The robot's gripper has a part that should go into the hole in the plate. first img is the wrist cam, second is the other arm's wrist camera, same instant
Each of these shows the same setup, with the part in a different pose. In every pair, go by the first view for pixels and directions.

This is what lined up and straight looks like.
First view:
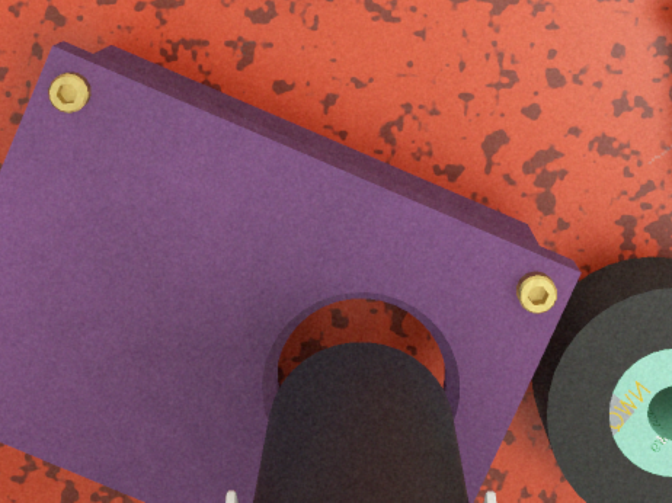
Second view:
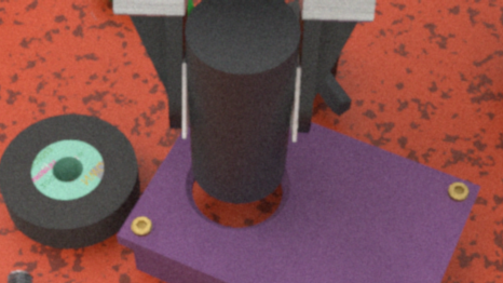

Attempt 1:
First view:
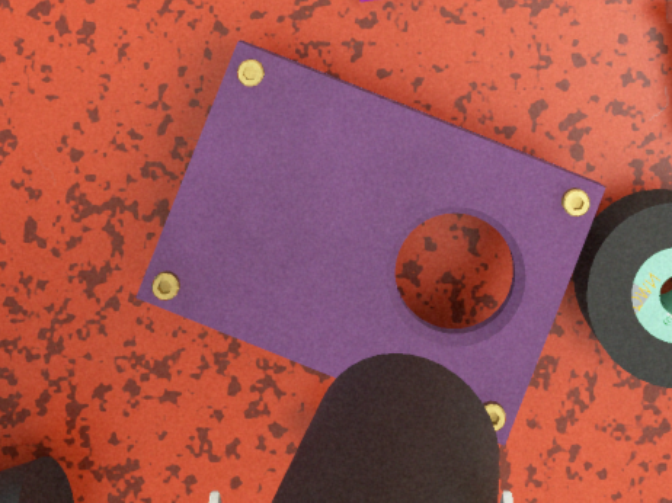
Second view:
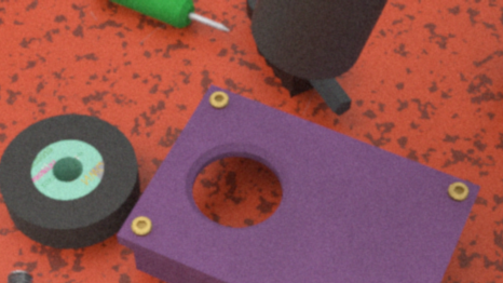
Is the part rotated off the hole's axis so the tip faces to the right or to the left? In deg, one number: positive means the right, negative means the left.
11
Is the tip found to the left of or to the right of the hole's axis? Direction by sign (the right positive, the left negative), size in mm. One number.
-15.1
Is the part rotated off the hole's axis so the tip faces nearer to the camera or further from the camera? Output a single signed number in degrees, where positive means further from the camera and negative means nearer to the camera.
3

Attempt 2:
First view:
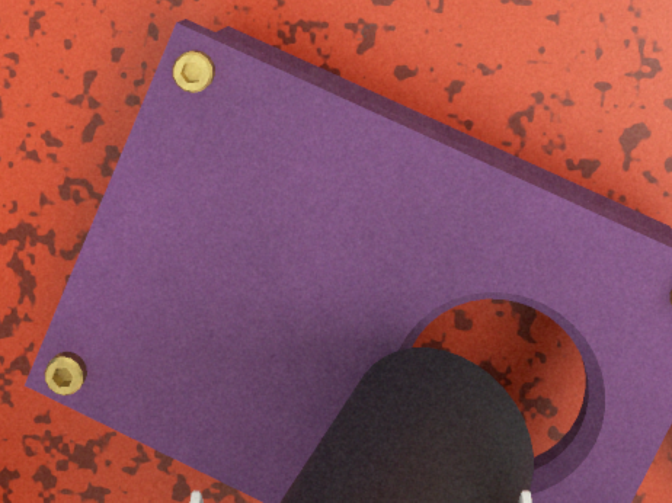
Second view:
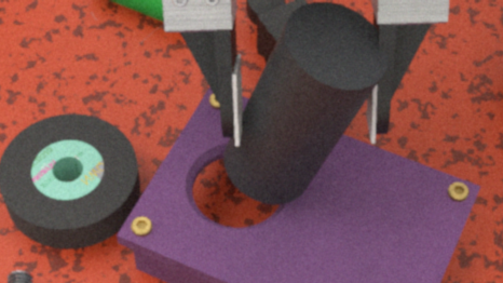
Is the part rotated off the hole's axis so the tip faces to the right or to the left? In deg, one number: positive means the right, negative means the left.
16
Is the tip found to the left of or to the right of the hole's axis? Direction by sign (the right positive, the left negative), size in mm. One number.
-9.1
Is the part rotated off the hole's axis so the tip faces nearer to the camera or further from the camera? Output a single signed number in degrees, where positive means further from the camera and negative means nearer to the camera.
2

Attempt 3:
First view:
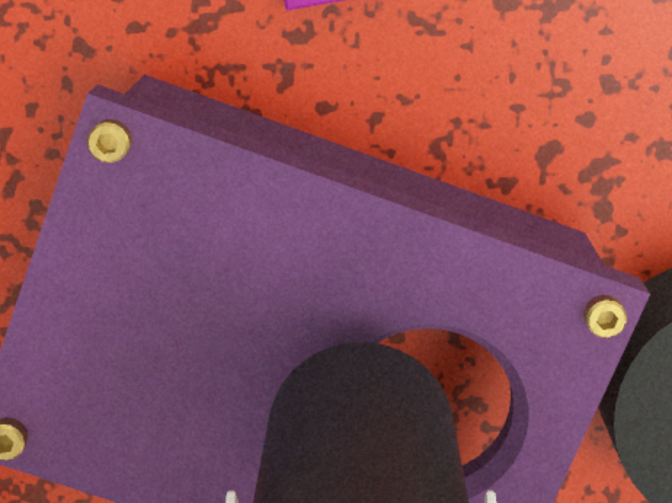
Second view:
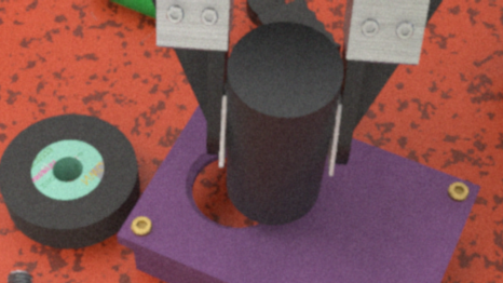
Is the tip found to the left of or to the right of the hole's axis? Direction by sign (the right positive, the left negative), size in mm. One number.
-10.4
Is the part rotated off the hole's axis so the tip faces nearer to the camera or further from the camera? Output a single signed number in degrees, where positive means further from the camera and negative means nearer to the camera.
5

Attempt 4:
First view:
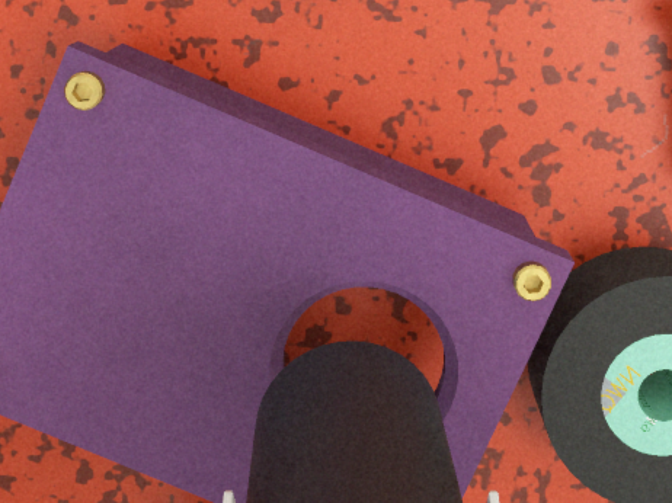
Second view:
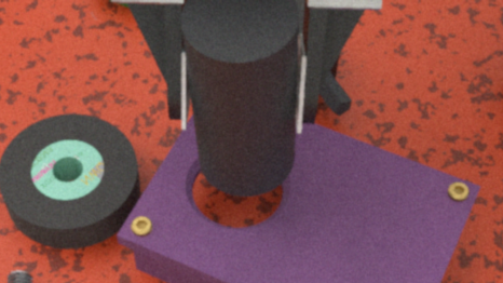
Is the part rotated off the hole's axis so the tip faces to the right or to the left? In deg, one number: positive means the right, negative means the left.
-3
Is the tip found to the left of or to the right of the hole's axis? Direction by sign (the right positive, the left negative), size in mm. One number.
-2.3
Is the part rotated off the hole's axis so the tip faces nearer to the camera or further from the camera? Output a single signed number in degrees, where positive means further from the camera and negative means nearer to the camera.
0
